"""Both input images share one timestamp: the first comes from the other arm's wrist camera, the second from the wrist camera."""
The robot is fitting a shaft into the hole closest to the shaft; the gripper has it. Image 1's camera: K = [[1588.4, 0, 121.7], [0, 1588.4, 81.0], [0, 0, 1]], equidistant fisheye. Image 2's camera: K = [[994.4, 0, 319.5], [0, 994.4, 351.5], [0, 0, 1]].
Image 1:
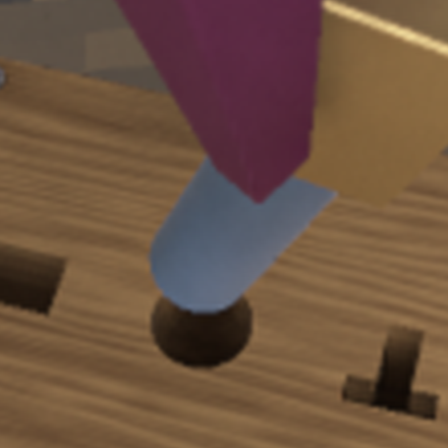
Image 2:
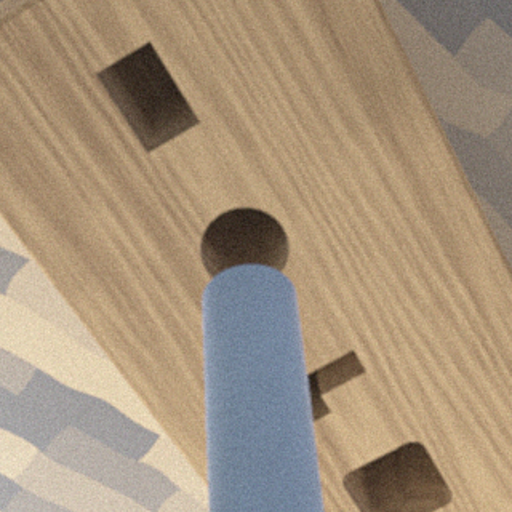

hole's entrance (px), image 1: (201, 322)
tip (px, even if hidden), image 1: (198, 264)
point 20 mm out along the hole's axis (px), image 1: (199, 256)
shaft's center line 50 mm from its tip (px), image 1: (294, 142)
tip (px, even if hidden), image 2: (249, 292)
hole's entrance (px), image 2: (245, 249)
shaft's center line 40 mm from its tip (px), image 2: (266, 505)
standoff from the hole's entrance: 17.8 mm
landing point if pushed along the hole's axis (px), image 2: (244, 249)
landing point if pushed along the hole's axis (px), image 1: (201, 321)
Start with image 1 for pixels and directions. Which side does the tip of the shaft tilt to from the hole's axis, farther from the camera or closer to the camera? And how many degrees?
farther, 13 degrees
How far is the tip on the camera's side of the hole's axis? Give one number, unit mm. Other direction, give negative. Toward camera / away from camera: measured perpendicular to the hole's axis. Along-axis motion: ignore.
-0.1
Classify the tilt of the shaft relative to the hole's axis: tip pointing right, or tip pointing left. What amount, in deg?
left, 13 degrees
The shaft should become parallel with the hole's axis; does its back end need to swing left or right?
left
